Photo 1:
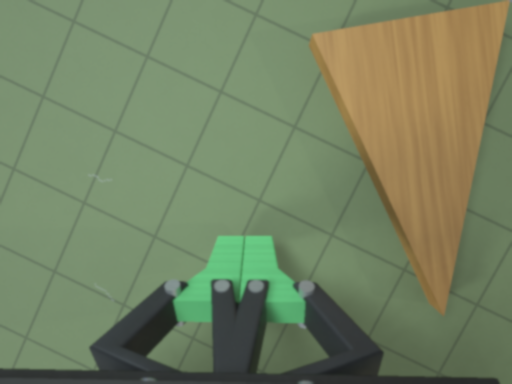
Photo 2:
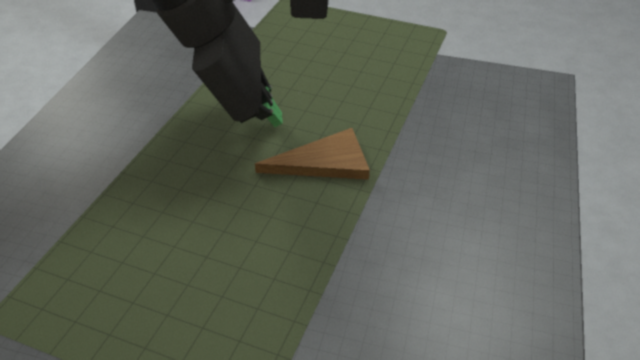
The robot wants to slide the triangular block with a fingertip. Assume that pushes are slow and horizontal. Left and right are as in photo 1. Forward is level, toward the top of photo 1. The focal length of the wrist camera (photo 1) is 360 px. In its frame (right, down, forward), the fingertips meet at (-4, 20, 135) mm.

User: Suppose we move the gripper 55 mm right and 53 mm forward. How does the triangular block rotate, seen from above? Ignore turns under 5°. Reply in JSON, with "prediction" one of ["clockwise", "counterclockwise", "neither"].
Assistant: {"prediction": "clockwise"}

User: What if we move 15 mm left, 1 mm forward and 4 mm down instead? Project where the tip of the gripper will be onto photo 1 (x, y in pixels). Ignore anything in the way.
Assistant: (206, 240)

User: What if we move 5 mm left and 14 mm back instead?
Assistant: (231, 280)
